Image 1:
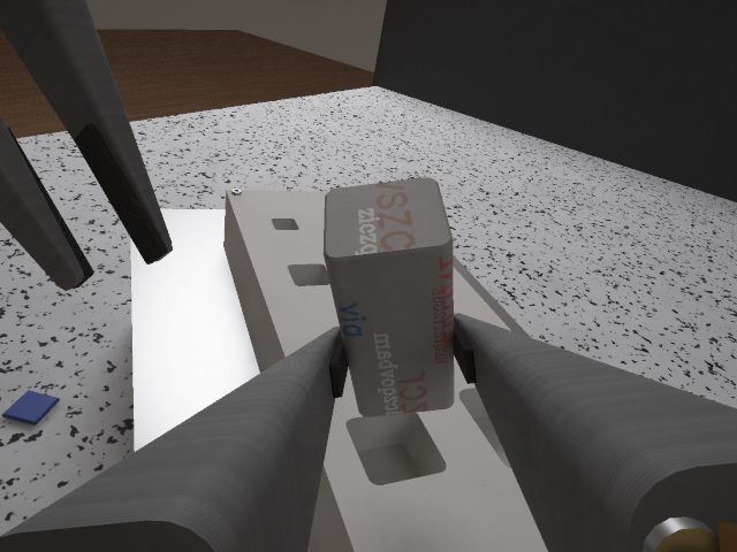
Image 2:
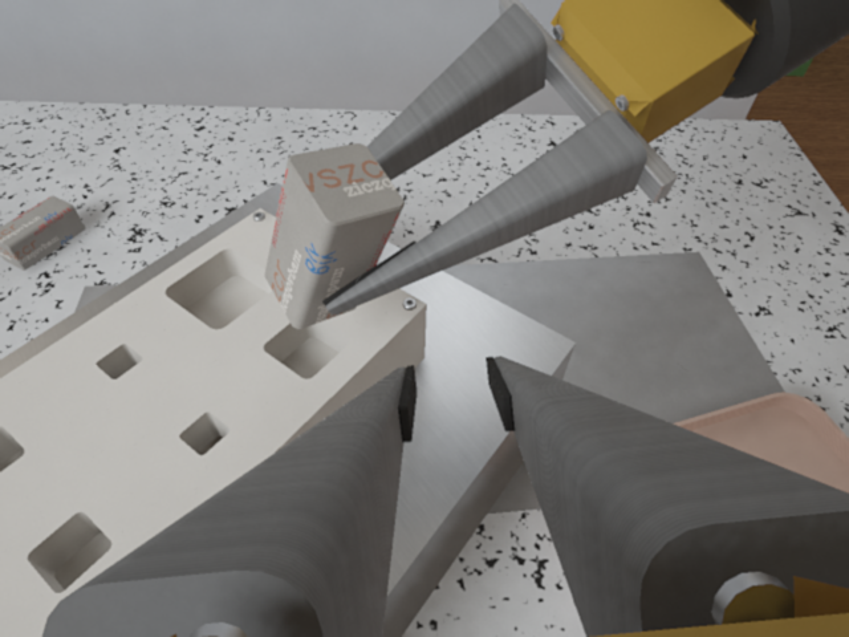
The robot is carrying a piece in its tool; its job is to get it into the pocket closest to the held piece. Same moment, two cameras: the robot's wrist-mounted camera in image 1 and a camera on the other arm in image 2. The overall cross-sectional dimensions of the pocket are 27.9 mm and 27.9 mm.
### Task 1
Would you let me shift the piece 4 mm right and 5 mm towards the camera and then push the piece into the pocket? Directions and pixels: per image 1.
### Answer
Not yet. That move goes the wrong way. Swing the piece's back end 13° right and 16° away from the camera, pivoting on its tip. Roll it 18° counterclockwise, as seen from its back end. Shift the piece 4 mm right and 5 mm away from the camera. Then slide it straight in.
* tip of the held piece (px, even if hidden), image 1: x=402, y=374
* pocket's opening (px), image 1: x=395, y=444
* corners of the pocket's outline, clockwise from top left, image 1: x=343, y=419, x=414, y=408, x=450, y=470, x=371, y=487
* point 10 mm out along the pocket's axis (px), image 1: x=401, y=423
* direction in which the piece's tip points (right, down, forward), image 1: [0.11, 0.73, 0.67]
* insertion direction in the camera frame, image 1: [-0.18, 0.84, 0.51]
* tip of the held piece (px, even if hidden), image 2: x=311, y=290
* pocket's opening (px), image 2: x=307, y=343
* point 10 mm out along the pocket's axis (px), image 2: x=304, y=328
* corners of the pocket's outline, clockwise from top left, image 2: x=259, y=347, x=307, y=308, x=354, y=338, x=307, y=382
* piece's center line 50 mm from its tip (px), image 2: x=341, y=200
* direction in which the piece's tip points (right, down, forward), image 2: [-0.33, 0.51, 0.79]
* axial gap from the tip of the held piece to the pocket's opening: 34 mm
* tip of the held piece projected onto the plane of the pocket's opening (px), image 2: x=321, y=347
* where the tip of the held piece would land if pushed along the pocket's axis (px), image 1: x=380, y=452
